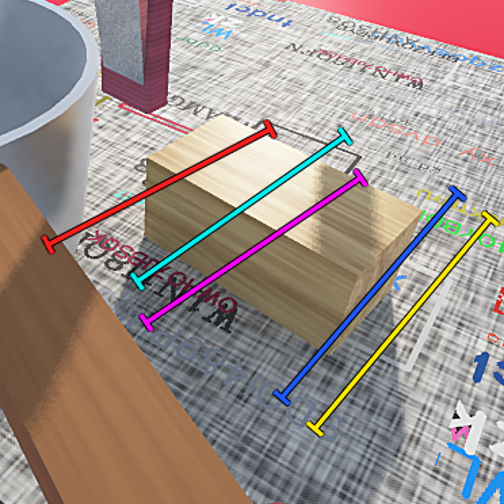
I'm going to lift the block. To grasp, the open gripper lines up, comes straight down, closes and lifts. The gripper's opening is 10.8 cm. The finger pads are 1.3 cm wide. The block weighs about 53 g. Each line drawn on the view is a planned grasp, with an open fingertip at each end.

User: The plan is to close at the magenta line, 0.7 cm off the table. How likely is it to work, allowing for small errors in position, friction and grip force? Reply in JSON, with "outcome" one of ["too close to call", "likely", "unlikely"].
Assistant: {"outcome": "likely"}
